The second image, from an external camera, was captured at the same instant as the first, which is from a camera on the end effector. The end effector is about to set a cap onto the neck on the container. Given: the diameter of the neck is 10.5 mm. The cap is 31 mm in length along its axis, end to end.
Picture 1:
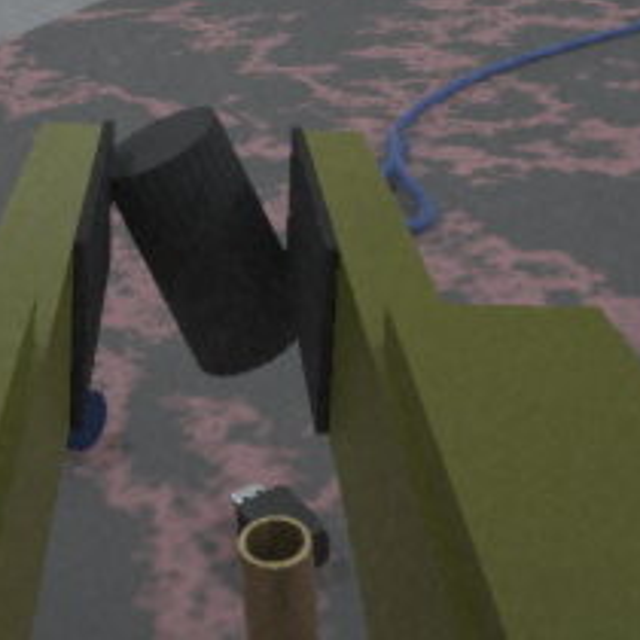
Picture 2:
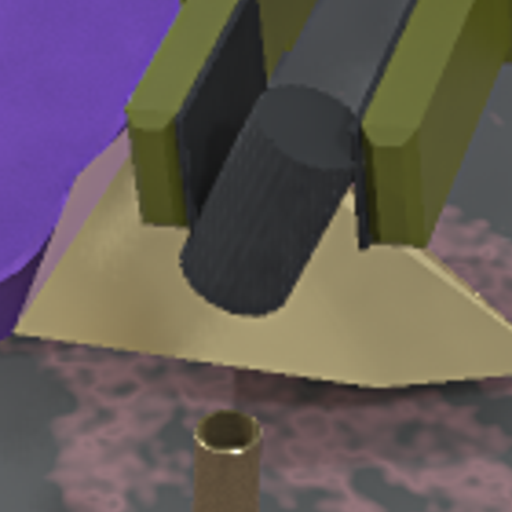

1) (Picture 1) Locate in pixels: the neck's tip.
(274, 540)

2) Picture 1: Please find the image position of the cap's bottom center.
(253, 332)

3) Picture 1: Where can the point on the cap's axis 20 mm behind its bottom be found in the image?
(191, 208)

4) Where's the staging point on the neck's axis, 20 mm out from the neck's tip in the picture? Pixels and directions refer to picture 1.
(263, 409)

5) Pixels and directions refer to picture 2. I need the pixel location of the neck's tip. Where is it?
(227, 430)

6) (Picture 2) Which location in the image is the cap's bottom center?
(234, 274)

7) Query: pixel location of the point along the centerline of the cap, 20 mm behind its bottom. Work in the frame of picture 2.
(284, 179)

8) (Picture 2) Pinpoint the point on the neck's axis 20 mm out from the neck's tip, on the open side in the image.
(230, 332)

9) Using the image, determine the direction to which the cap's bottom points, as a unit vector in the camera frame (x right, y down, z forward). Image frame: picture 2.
[-0.27, 0.64, 0.72]

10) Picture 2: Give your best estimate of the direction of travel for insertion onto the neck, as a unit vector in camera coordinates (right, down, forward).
[0.07, 0.74, 0.66]

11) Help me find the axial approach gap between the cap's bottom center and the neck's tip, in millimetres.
31.5

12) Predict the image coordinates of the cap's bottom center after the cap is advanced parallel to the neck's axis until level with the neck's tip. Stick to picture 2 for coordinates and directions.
(230, 430)

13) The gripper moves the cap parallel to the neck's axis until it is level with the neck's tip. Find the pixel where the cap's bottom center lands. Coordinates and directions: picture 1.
(272, 540)

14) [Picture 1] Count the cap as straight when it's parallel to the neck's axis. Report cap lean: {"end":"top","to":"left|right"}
{"end":"top","to":"left"}

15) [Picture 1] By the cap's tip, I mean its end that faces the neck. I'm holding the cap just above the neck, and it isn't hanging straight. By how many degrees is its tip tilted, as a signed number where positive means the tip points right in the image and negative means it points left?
20°
